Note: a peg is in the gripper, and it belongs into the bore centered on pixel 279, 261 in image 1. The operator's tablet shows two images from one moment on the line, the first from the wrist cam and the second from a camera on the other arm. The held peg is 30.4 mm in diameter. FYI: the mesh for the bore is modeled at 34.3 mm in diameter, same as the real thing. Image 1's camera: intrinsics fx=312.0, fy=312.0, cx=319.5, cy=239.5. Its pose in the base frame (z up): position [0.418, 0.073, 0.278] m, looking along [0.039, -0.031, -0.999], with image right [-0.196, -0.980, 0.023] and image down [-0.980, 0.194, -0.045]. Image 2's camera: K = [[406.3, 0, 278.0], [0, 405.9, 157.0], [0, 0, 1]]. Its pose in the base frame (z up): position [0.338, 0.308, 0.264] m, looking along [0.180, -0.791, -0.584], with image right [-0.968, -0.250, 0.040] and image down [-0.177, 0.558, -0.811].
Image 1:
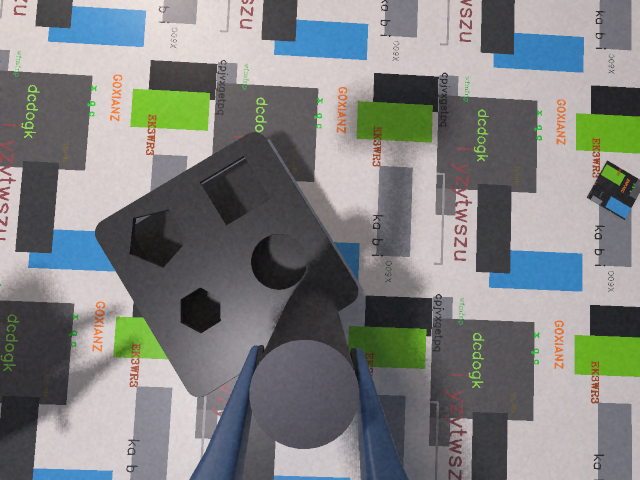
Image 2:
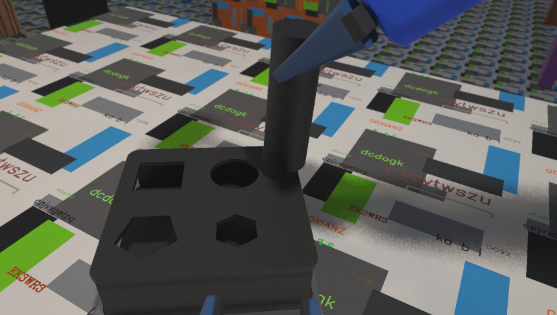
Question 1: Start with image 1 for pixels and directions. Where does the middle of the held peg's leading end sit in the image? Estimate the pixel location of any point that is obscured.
(311, 312)
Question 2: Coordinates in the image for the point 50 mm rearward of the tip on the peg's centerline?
(308, 341)
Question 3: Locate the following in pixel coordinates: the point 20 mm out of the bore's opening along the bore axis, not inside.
(275, 262)
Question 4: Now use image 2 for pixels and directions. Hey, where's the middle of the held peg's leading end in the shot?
(284, 159)
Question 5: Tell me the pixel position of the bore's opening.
(234, 172)
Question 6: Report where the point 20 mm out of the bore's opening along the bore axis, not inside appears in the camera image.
(234, 149)
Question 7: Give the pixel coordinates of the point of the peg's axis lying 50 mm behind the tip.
(291, 96)
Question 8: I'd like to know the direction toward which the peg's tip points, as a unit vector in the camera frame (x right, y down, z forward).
[-0.08, 0.79, 0.61]
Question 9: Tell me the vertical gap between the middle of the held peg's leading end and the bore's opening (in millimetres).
10 mm
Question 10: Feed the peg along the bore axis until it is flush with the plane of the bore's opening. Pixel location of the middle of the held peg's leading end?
(283, 169)
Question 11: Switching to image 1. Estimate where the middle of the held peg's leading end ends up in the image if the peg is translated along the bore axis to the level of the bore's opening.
(311, 309)
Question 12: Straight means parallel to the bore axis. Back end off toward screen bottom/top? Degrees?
Toward screen bottom, 3.1°
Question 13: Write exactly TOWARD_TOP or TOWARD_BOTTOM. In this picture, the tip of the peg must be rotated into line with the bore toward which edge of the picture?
TOWARD_BOTTOM
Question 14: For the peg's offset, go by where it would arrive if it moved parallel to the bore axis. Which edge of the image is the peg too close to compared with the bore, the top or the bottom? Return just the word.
bottom
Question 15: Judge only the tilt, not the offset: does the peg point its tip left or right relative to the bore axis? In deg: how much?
Right, 0.9°
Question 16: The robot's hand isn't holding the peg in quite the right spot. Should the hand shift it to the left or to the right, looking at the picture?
It should shift it to the left.
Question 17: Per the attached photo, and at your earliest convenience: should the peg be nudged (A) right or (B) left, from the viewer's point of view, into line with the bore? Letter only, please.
B
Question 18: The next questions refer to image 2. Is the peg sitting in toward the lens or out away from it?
out
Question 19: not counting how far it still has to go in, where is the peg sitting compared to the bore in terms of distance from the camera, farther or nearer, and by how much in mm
farther, 4 mm
